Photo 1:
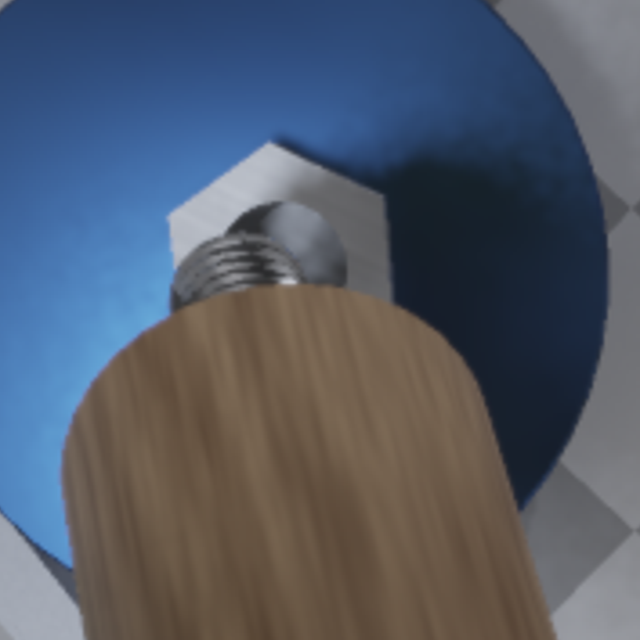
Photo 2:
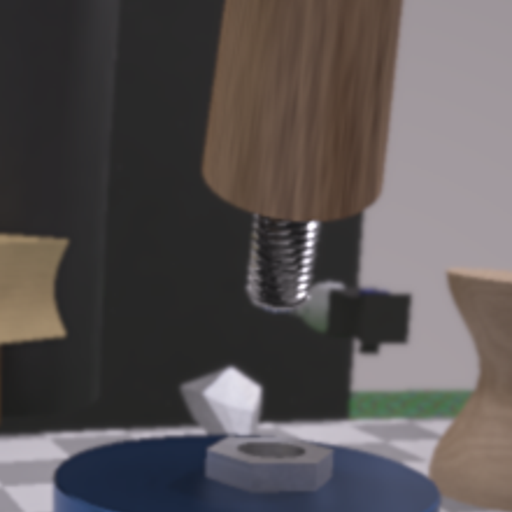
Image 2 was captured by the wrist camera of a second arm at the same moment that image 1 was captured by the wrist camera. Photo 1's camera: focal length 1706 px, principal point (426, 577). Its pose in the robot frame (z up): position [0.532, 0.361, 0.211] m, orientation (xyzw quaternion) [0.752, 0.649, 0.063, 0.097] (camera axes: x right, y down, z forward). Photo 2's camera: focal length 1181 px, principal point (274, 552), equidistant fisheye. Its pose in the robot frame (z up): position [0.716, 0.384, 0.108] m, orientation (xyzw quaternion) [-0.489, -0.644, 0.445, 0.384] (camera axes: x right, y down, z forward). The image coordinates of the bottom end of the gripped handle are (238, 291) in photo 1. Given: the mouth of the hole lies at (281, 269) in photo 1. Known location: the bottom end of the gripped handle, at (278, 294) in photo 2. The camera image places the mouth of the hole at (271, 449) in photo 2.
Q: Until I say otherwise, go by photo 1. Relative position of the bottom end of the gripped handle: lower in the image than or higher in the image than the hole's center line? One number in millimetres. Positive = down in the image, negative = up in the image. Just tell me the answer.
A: 0.4

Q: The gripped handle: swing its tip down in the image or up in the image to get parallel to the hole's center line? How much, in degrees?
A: 26 degrees down

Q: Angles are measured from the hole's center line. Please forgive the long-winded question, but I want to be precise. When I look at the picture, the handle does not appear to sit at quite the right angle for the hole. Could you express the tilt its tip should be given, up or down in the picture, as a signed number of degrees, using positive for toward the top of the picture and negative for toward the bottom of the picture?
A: -26°

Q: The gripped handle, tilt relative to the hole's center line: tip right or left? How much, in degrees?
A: 13 degrees left

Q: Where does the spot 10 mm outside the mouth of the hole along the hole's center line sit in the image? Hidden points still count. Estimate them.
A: (266, 275)

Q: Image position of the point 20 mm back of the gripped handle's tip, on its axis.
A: (276, 455)

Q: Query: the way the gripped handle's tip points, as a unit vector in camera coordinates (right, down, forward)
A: [-0.20, -0.63, 0.75]

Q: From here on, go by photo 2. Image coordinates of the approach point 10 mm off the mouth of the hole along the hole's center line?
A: (274, 388)

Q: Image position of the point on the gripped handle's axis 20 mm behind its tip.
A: (291, 184)

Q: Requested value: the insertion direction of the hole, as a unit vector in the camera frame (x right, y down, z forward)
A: [-0.06, 0.95, 0.31]

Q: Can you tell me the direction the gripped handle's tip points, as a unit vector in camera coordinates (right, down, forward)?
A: [-0.10, 0.67, 0.74]

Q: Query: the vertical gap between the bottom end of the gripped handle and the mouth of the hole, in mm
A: 24.9

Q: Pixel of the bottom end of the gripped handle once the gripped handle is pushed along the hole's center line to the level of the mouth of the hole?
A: (269, 449)

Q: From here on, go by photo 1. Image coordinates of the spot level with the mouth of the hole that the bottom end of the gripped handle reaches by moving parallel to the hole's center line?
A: (278, 273)

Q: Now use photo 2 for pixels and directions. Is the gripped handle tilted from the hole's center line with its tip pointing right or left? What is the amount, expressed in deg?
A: 3 degrees left

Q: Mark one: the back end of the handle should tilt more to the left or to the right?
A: left
